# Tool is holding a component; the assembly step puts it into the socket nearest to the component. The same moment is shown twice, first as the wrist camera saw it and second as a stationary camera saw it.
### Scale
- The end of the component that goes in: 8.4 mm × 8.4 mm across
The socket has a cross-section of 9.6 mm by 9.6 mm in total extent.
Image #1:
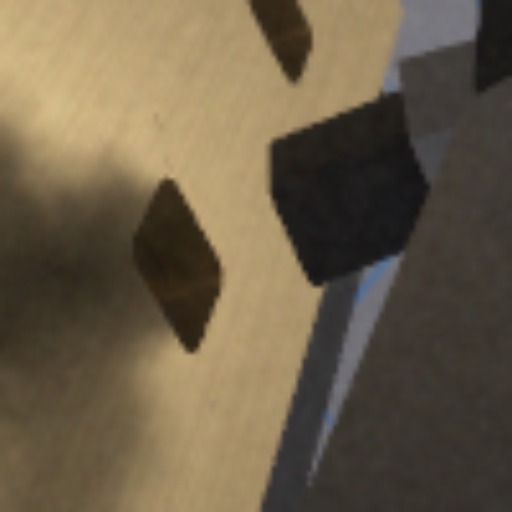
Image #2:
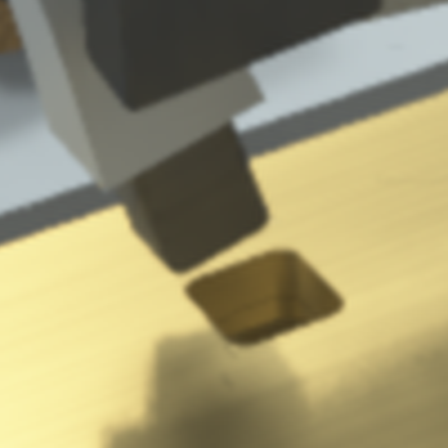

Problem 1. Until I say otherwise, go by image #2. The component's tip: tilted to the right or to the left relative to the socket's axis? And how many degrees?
15° right
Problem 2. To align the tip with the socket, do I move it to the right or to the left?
Right
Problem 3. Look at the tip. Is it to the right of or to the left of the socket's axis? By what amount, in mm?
4.1 mm left
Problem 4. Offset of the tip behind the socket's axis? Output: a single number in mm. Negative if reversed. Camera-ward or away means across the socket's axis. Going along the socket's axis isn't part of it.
-0.6
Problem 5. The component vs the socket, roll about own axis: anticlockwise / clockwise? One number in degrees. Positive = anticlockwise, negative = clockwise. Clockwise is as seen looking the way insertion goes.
-2
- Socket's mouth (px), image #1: (179, 263)
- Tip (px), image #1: (289, 213)
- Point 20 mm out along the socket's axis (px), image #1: (438, 179)
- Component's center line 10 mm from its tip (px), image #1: (421, 161)
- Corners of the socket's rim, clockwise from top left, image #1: (166, 166), (227, 273), (193, 364), (126, 251)
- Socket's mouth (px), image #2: (264, 296)
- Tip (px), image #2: (202, 225)
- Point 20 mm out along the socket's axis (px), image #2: (251, 69)
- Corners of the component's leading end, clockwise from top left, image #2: (131, 227), (225, 173), (274, 223), (178, 279)
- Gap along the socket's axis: 7.2 mm
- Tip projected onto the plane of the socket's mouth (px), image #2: (207, 305)
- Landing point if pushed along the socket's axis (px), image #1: (202, 242)
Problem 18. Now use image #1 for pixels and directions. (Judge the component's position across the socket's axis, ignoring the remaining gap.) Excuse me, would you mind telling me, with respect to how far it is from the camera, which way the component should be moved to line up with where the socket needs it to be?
Nearer the camera
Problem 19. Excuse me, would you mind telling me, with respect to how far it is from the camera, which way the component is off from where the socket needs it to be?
Too far from the camera
